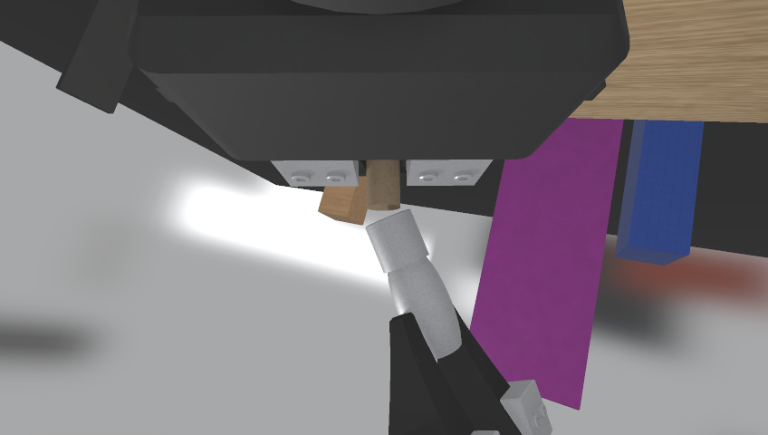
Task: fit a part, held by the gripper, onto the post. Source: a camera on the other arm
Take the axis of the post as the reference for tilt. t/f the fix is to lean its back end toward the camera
true

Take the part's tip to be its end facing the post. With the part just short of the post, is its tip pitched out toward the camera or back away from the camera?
Out toward the camera

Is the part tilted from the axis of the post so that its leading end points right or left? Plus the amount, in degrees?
22° left

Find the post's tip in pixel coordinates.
(383, 207)

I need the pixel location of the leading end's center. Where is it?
(387, 218)

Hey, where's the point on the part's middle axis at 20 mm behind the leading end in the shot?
(410, 274)

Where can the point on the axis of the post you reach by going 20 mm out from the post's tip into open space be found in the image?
(383, 268)

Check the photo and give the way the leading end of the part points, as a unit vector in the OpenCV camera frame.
[-0.38, -0.92, 0.05]

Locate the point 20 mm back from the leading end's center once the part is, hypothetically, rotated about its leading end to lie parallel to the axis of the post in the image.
(388, 279)

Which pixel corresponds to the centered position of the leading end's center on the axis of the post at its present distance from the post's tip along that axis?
(383, 217)

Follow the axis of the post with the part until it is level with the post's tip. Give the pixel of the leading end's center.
(387, 208)
